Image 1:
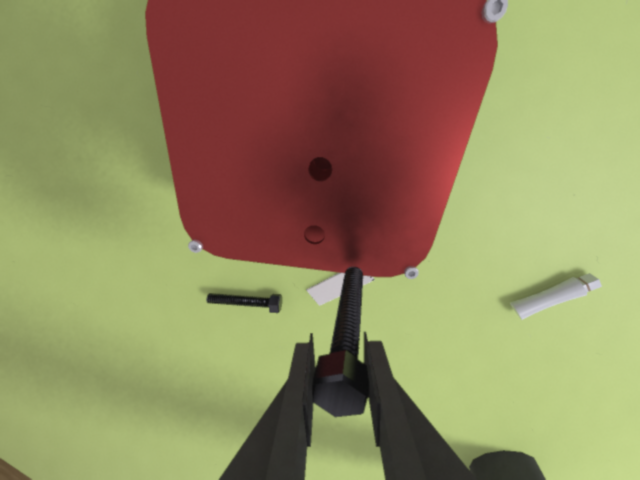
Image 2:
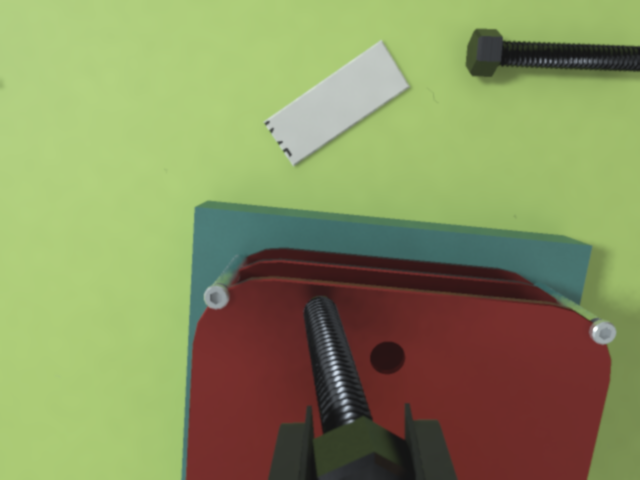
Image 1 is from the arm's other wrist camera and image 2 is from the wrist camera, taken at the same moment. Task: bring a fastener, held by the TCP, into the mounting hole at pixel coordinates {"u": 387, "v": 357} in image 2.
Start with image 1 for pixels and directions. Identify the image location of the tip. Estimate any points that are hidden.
(353, 274)
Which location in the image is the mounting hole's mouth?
(314, 235)
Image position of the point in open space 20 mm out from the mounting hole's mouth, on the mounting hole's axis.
(308, 260)
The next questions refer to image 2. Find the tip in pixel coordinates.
(319, 311)
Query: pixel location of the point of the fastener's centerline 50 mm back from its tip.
(360, 476)
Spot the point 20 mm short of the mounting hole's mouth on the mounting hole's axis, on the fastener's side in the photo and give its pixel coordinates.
(401, 400)
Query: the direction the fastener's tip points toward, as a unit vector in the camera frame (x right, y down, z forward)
[-0.11, -0.27, 0.96]
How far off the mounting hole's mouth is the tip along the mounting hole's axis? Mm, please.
6.1 mm
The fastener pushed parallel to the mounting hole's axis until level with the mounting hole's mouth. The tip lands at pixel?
(319, 302)
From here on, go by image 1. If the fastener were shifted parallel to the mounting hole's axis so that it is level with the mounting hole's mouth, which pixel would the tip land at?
(353, 265)
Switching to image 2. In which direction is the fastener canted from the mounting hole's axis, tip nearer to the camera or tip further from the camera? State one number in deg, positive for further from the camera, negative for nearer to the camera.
-6
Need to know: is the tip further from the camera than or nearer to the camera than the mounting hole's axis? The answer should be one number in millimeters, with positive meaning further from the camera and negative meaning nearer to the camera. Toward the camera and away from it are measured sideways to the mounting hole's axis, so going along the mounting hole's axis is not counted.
-17.5
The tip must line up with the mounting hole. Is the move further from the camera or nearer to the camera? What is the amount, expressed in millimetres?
further, 17.5 mm
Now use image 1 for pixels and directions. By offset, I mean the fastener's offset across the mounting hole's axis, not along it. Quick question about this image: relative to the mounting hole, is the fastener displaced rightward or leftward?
It's displaced rightward.
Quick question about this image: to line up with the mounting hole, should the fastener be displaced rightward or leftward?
It should be displaced leftward.
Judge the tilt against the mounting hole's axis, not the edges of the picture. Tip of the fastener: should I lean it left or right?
Left.
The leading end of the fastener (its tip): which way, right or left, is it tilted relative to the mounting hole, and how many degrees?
Right, 6°
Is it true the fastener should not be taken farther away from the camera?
Yes
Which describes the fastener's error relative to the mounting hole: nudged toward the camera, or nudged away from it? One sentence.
It's nudged away from the camera.
